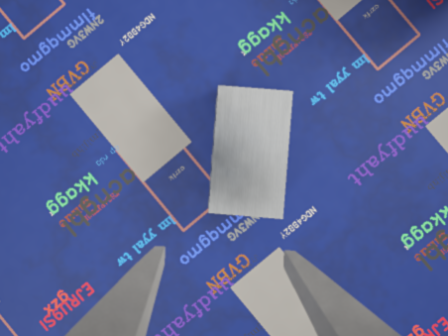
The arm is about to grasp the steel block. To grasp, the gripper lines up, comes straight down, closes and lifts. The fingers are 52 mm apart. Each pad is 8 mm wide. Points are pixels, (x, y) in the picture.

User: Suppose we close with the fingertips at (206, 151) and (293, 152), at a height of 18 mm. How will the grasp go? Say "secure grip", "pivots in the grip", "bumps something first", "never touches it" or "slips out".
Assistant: secure grip
